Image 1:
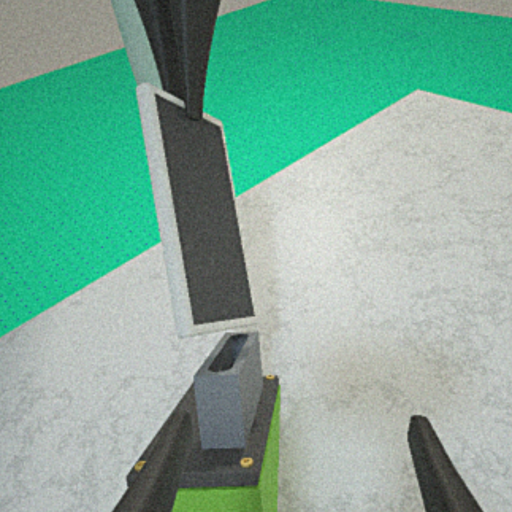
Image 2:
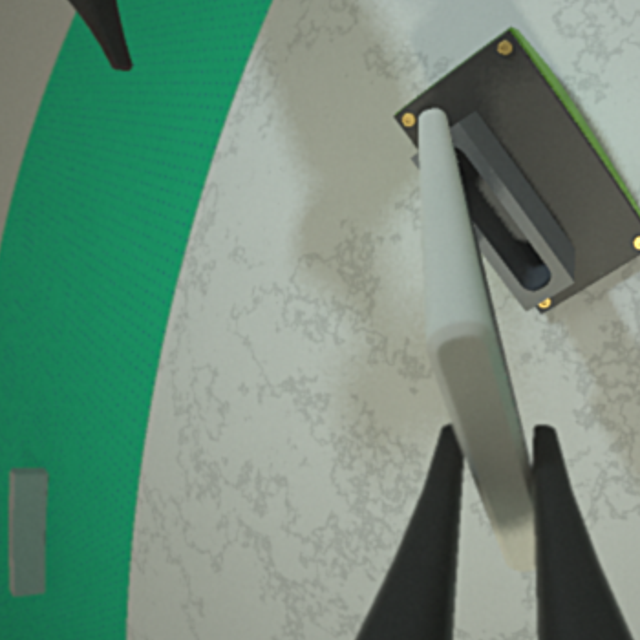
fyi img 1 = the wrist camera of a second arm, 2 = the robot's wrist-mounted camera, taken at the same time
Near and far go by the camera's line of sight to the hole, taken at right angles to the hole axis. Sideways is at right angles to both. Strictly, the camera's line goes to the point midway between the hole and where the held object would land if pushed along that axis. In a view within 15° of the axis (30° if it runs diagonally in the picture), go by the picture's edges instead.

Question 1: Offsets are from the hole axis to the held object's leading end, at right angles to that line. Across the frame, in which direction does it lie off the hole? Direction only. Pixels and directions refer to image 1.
left
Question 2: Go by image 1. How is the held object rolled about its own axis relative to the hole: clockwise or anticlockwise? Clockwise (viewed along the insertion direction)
clockwise
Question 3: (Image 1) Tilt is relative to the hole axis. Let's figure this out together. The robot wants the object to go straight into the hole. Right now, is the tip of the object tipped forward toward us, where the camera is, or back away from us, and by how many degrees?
Forward toward us, 16 degrees.
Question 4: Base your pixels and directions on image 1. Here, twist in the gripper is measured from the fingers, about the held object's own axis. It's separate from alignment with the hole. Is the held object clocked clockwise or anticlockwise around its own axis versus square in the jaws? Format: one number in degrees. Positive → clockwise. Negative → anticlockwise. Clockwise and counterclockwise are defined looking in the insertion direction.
-12
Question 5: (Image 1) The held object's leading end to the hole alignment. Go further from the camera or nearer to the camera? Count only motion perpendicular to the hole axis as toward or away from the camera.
further
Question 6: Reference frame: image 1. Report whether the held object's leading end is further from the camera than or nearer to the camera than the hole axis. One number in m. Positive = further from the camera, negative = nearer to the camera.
-0.0185
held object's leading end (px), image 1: (222, 331)
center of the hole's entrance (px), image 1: (230, 350)
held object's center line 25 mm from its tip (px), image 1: (214, 284)
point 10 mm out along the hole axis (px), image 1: (229, 333)
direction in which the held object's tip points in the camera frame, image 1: [0.18, 0.98, -0.06]
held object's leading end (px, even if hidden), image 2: (451, 193)
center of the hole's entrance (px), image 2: (493, 221)
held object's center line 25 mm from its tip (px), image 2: (456, 223)
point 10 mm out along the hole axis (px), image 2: (489, 229)
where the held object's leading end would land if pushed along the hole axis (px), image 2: (461, 182)
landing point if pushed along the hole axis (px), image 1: (225, 362)
